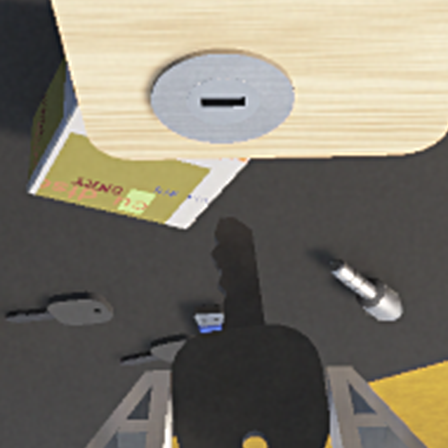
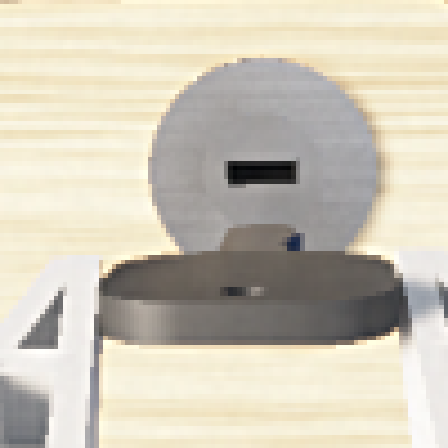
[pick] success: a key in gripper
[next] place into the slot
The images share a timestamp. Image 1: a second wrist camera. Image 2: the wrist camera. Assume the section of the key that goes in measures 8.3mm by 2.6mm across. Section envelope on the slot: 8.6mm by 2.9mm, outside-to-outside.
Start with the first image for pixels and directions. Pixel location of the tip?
(226, 221)
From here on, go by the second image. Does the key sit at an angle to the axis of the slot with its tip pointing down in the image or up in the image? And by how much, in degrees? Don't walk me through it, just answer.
0°
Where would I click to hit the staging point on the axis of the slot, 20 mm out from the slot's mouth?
(268, 194)
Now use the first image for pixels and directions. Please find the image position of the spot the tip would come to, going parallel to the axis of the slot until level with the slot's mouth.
(223, 91)
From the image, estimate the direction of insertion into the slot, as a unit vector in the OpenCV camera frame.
[-0.02, -0.92, 0.40]
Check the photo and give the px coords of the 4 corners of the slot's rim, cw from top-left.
(200, 97), (245, 96), (245, 106), (201, 107)
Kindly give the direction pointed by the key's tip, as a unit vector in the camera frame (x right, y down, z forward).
[-0.11, -0.91, 0.39]
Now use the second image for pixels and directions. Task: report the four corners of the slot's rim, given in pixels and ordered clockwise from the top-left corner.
(226, 161), (297, 160), (298, 183), (227, 185)
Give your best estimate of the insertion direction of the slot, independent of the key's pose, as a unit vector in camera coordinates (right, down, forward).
[-0.01, -0.11, 0.99]
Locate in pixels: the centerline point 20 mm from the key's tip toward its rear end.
(259, 268)
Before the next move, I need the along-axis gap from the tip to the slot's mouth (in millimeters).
28.3
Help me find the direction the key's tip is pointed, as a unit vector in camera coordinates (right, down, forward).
[0.08, -0.11, 0.99]
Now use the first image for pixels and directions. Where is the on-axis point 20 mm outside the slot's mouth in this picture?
(225, 190)
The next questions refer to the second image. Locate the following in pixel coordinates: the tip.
(270, 235)
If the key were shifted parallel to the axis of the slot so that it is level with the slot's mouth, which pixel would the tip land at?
(261, 199)
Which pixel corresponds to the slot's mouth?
(262, 172)
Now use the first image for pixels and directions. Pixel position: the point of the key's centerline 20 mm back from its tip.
(239, 324)
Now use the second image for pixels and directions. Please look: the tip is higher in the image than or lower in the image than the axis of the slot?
Lower
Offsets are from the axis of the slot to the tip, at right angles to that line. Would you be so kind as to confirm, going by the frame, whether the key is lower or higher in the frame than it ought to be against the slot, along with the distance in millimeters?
Lower, 3.2 mm
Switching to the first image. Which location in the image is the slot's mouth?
(223, 102)
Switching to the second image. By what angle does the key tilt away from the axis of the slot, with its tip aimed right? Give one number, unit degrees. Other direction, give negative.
5
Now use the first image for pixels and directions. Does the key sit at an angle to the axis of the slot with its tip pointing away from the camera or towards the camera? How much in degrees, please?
1° towards
